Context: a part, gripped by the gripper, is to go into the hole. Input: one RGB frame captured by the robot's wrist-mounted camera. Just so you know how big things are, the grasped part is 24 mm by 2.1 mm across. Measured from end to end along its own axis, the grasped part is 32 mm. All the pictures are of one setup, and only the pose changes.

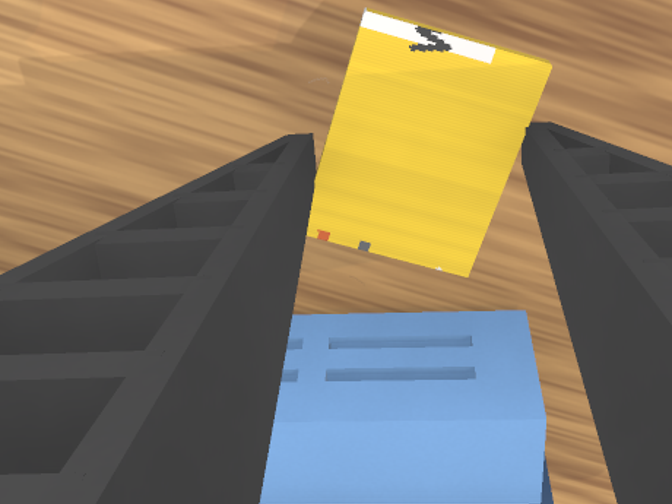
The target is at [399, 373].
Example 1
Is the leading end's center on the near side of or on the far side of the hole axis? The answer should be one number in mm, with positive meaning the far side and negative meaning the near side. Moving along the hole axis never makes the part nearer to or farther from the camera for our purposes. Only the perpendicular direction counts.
-7.7
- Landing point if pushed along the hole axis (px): [394, 411]

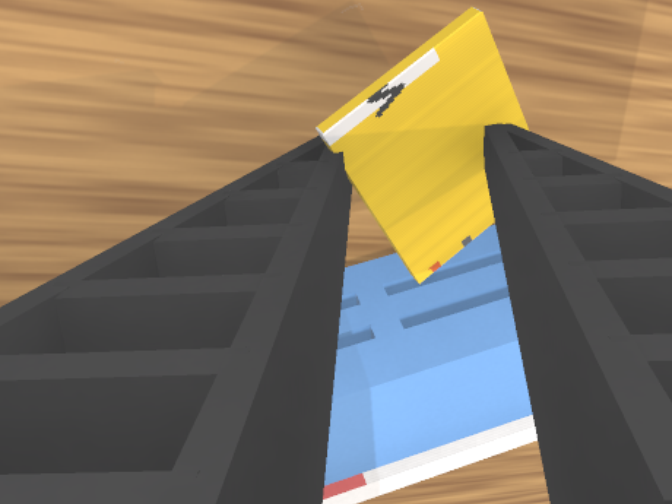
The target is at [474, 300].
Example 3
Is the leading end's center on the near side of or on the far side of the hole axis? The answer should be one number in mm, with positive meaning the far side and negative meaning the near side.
-2.5
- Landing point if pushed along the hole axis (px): [479, 312]

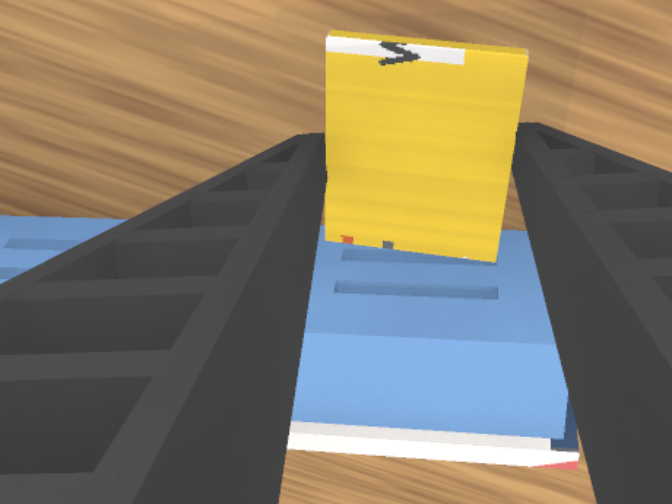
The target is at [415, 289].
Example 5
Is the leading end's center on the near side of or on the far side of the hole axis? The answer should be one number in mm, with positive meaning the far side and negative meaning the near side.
-3.0
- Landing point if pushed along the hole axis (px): [413, 303]

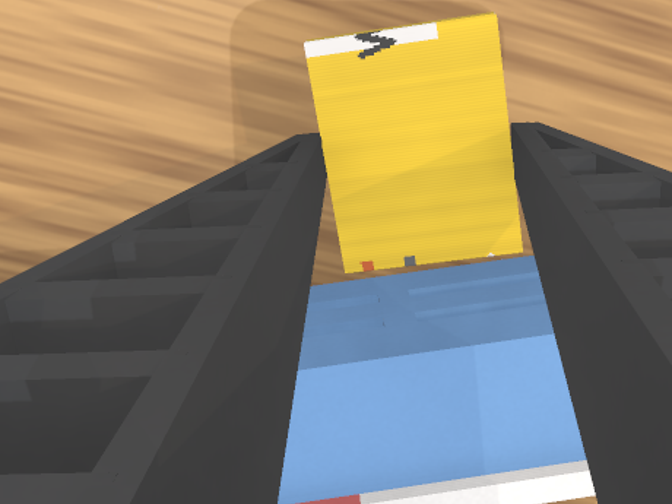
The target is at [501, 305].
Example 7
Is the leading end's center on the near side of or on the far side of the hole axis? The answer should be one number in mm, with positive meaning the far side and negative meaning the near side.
-4.3
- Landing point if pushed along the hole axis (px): [439, 323]

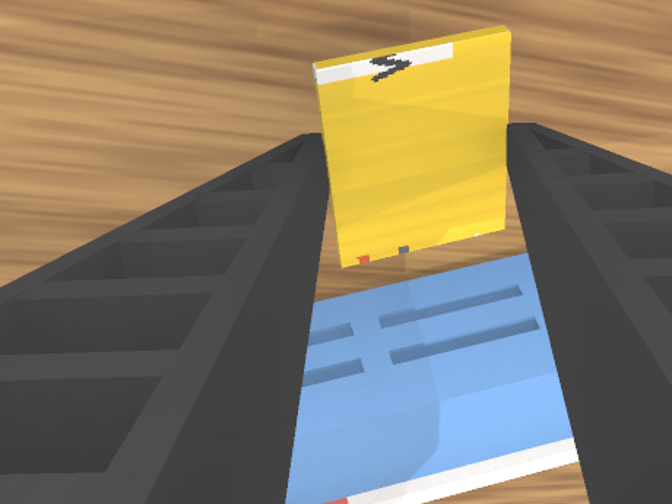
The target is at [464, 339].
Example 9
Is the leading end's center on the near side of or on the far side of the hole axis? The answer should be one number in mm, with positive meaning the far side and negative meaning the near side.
-1.7
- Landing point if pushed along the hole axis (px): [427, 348]

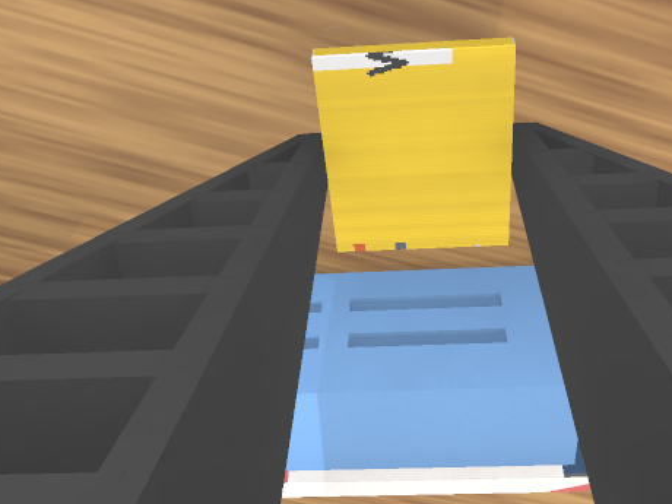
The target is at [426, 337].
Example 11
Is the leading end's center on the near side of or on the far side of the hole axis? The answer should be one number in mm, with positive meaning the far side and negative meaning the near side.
0.0
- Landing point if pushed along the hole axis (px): [426, 337]
